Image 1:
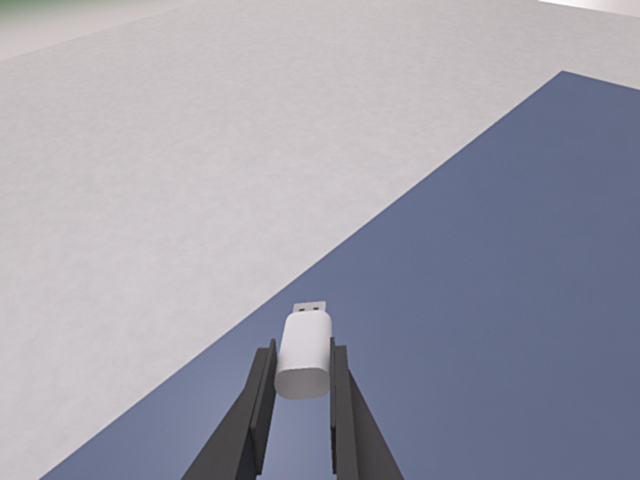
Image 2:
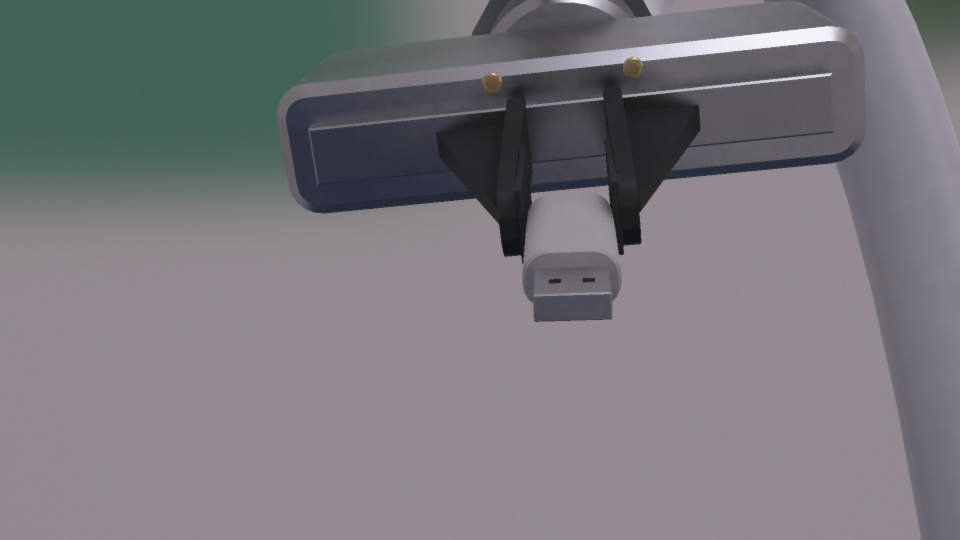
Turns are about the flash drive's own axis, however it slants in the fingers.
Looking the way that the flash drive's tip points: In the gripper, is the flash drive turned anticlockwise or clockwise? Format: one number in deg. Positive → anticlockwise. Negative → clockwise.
4
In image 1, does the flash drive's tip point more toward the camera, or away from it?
away
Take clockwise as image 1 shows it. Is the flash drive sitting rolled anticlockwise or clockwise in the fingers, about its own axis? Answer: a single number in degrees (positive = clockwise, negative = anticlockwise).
-4
